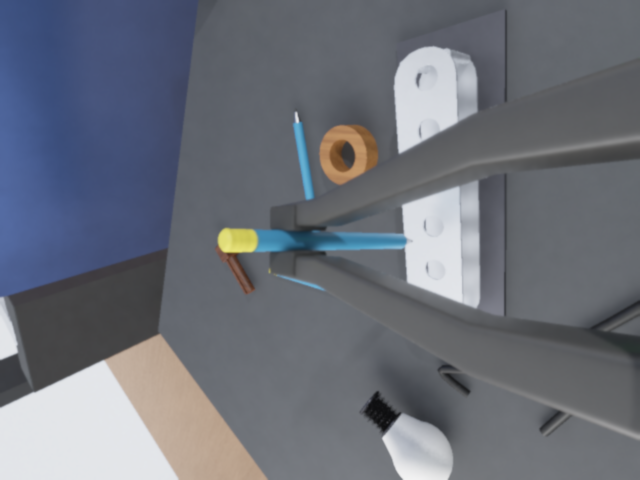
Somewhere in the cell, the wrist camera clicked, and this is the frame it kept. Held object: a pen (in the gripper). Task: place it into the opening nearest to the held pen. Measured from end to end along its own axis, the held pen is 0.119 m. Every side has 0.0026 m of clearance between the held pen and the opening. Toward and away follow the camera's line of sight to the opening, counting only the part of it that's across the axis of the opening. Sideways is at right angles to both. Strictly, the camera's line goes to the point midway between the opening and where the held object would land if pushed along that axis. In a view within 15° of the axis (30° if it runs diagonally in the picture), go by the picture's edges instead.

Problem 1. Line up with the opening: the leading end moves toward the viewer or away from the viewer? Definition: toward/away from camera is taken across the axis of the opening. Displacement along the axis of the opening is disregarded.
Toward
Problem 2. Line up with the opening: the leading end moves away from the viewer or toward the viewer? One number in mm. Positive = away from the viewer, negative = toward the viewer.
-5.7
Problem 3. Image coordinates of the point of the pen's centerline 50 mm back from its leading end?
(355, 240)
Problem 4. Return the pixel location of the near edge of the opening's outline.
(441, 221)
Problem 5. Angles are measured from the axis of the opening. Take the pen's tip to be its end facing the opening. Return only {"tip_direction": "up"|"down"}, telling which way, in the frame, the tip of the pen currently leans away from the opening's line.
{"tip_direction": "down"}
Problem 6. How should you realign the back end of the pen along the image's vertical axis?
Tilt it down
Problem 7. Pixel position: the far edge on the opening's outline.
(424, 231)
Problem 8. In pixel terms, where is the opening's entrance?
(433, 226)
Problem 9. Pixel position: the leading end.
(412, 241)
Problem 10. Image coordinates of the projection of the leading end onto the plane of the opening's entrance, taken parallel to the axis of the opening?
(426, 232)
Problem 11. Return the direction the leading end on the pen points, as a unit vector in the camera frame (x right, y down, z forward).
[0.71, 0.00, 0.71]
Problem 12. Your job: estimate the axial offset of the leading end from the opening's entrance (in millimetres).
18.8 mm
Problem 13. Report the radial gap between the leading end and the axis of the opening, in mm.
5.8 mm
